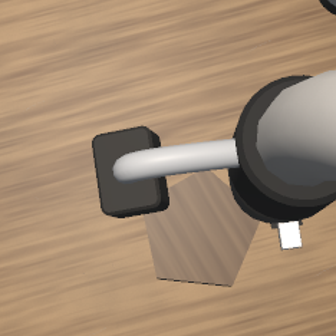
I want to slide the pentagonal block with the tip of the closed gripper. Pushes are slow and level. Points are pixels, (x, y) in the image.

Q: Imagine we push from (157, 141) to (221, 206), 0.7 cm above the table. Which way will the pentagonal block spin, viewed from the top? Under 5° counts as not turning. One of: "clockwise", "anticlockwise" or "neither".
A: clockwise
